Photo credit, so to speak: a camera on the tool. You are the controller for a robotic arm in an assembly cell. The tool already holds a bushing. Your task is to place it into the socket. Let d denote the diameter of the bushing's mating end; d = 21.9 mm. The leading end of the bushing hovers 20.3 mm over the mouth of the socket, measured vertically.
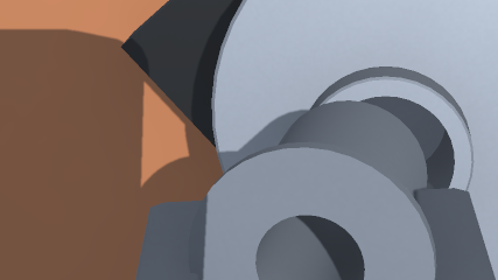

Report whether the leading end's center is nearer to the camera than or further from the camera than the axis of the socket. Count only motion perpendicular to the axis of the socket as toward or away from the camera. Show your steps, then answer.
Leading end at [350, 174], socket at [385, 162]
Gap along the axis ≈ 20.3 mm
Pushed straight in, it lands at [353, 131]
Its miss has a component of 31.0 px nearer to the camera
Scale that way ≈ 5.97 px/mm
Offset = 31.0 / 5.97 = 5.2 mm
=> Nearer

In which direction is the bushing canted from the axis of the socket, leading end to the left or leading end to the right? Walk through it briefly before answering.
Leading end at [350, 174]
30 mm back along its center line: [312, 260]
If it were straight, that would be at [344, 260]
The difference has a component of 32.1 px to the left
At about 8.4 px/mm, that's 32.1 / 8.4 = 3.8 mm
Its back end leans asin(3.8 / 30) = 7° that way, so its leading end points to the right
=> Right

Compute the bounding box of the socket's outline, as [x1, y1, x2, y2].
[316, 96, 454, 226]

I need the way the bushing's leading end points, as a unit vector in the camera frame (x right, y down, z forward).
[0.15, -0.36, 0.92]
